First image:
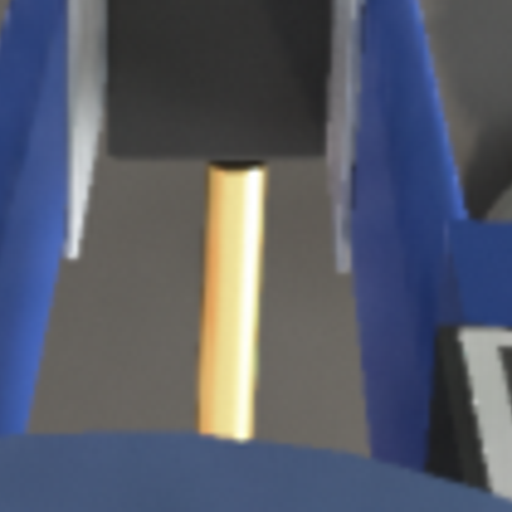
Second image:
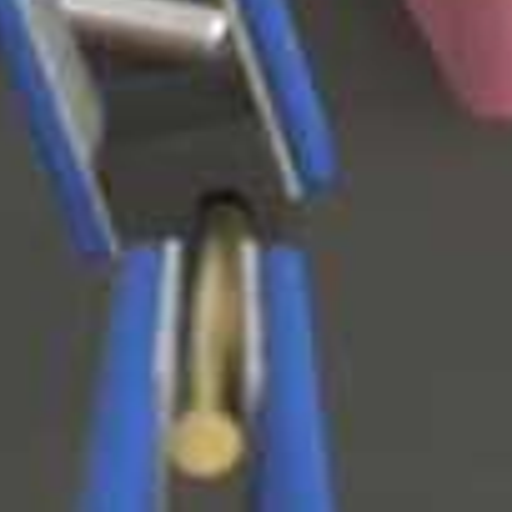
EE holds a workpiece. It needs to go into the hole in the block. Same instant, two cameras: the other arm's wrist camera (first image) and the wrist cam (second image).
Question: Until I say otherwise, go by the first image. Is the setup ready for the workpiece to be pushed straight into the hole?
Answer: Yes. It's lined up and straight, so guide it straight in.
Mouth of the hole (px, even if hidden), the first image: (239, 123)
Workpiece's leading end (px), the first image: (236, 161)
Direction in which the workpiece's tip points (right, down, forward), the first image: [0.03, -0.96, -0.26]
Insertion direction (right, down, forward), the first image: [0.02, -0.96, -0.27]
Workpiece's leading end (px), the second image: (221, 226)
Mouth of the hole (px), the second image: (222, 215)
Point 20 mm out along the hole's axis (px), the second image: (220, 269)
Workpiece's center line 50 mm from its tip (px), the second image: (208, 392)
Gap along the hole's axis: 3.9 mm
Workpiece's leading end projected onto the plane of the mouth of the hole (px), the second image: (221, 216)
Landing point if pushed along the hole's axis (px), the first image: (237, 122)
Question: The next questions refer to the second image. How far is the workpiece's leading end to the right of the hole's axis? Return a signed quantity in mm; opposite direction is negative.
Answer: -0.1
